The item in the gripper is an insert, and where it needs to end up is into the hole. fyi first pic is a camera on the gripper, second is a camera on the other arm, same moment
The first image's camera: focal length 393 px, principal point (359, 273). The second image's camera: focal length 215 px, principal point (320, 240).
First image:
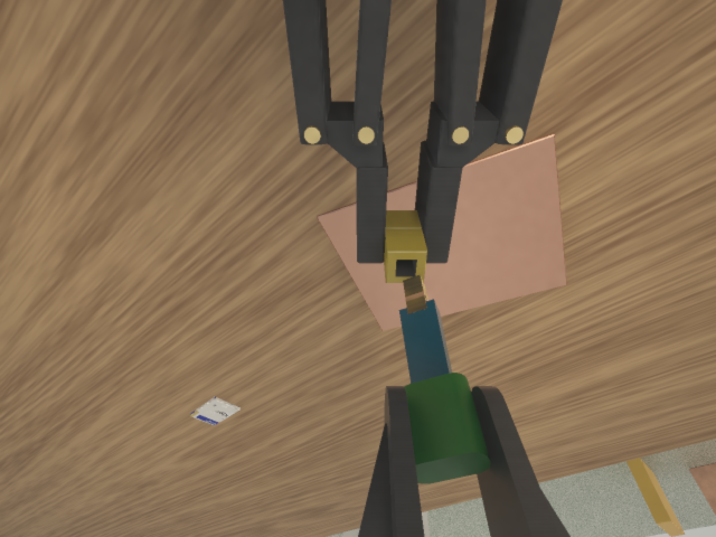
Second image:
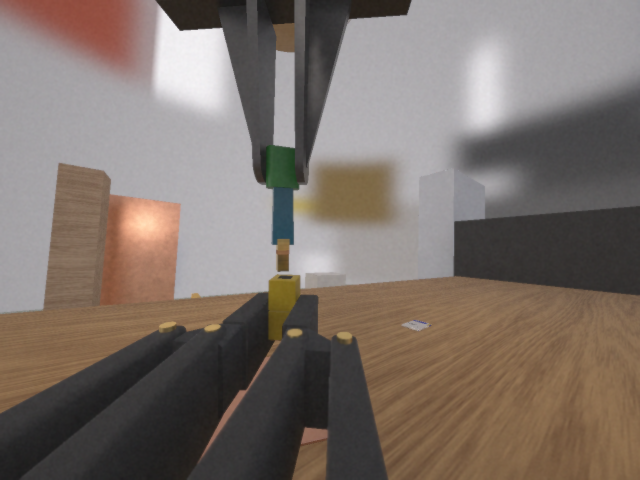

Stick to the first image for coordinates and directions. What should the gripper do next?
Turn the insert 24° clockwise, as seen from its back end. Shift the insert 1.7 mm to the left and 5.0 mm nearer to the camera. Then slide it straight in.

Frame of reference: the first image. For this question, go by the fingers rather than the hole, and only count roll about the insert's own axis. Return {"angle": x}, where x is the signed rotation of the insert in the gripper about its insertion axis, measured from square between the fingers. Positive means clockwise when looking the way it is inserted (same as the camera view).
{"angle": -24}

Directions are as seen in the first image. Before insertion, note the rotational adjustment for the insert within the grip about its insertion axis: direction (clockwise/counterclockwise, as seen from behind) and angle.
Clockwise, 24°
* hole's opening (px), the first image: (406, 268)
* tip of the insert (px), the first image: (414, 283)
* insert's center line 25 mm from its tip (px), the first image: (424, 339)
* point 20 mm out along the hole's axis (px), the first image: (412, 309)
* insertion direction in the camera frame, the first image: [0.00, -0.58, 0.81]
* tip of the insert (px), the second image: (282, 270)
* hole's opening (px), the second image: (285, 277)
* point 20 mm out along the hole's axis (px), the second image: (285, 236)
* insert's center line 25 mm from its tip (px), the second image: (282, 221)
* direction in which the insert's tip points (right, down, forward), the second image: [-0.02, 1.00, 0.06]
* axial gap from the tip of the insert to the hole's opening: 2.3 mm
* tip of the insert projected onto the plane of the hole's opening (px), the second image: (282, 275)
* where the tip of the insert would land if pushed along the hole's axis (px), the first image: (413, 279)
